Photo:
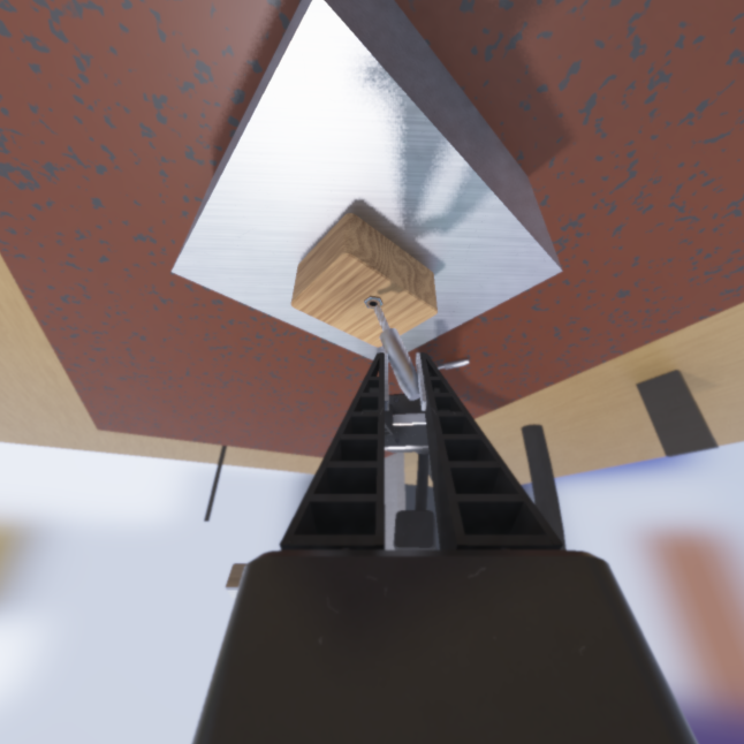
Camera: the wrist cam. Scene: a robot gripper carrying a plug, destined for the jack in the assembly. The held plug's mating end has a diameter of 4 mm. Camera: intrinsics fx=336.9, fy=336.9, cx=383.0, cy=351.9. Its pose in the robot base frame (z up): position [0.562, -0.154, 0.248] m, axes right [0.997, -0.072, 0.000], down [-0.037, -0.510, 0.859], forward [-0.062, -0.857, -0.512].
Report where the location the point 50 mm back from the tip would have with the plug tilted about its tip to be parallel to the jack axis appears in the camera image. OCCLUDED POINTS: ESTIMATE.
(375, 395)

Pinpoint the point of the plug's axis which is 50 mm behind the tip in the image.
(412, 389)

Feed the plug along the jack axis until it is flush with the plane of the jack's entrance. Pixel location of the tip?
(376, 297)

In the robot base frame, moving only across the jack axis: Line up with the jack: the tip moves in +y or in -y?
-y

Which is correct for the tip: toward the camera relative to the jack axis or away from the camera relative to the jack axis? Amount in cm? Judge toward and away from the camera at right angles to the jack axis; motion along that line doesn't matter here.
toward, 0.55 cm

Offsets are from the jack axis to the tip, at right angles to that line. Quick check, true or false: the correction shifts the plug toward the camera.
False

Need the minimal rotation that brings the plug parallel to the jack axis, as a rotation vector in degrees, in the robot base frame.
[-2, -20, 0]

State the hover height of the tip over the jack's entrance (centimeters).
0.69 cm

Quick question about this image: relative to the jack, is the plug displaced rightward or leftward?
It's displaced rightward.

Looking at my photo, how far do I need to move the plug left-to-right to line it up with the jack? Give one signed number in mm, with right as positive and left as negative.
-1.9 mm

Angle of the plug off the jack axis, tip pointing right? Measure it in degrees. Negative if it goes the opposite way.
-20

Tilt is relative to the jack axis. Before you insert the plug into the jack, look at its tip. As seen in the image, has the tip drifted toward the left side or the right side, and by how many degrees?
The left side, 20 degrees

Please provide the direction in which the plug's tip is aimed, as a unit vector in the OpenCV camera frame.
[-0.34, -0.81, 0.47]

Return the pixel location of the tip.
(376, 307)

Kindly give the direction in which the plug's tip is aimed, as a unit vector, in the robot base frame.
[-0.34, 0.03, -0.94]
